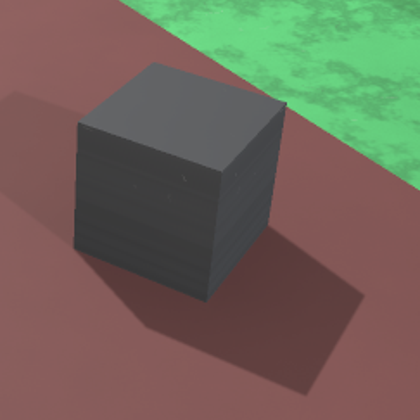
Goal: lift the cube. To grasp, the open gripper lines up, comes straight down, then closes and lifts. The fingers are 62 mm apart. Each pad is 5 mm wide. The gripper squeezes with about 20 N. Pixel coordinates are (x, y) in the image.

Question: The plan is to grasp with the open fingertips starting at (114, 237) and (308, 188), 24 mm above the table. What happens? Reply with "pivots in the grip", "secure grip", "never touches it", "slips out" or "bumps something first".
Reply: slips out
